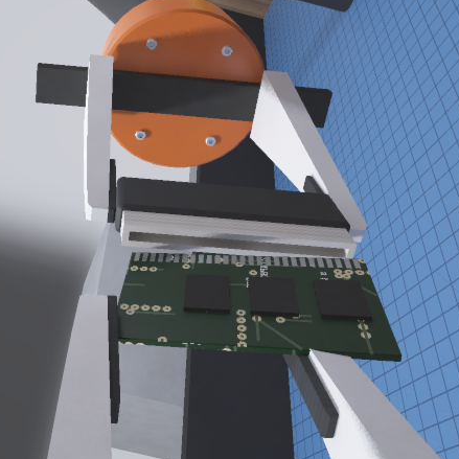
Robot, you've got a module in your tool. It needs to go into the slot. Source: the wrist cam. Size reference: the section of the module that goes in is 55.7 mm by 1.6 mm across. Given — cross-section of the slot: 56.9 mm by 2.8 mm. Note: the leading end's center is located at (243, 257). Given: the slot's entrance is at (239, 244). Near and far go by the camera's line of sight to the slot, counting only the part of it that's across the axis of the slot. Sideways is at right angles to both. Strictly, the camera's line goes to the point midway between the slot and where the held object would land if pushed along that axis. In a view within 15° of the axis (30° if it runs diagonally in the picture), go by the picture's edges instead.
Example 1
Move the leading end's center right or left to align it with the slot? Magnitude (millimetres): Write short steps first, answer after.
Leading end at (243, 257), slot at (239, 244)
Gap along the axis ≈ 5.3 mm
Pushed straight in, it lands at (238, 245)
Its miss has a component of 0.7 px left
Scale that way ≈ 3.93 px/mm
Offset = 0.7 / 3.93 = 0.2 mm
Answer: 0.2 mm right
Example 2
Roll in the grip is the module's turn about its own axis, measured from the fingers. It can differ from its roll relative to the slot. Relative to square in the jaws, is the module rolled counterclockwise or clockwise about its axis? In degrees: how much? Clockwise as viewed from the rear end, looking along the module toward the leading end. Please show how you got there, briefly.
Across its leading end, its midline runs from (135, 254) to (359, 261)
Square in the fingers, that would run from (135, 237) to (356, 279)
So it's rolled about 11° counterclockwise
Answer: 11° counterclockwise
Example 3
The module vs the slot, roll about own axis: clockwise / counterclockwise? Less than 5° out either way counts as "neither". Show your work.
Across its leading end, its midline runs from (135, 254) to (359, 261)
Matched to the slot, that would run from (135, 237) to (356, 279)
So it's rolled about 11° counterclockwise
Answer: counterclockwise
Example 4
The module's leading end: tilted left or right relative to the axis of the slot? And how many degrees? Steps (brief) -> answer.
Leading end at (243, 257)
30 mm back along its center line: (247, 345)
If it were straight, that would be at (276, 350)
The difference has a component of 25.8 px left
At about 5.11 px/mm, that's 25.8 / 5.11 = 5.0 mm
Its rear end leans asin(5.0 / 30) = 10° that way, so its leading end points right
Answer: 10° right
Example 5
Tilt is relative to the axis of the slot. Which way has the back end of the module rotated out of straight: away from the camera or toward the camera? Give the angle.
Toward the camera, 5°
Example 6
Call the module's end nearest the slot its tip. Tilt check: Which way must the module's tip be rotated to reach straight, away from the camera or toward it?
The tip must be rotated 5° toward the camera.
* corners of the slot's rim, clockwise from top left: (129, 231), (349, 249), (346, 258), (128, 240)
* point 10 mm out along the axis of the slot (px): (247, 269)
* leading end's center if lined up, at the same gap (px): (243, 257)
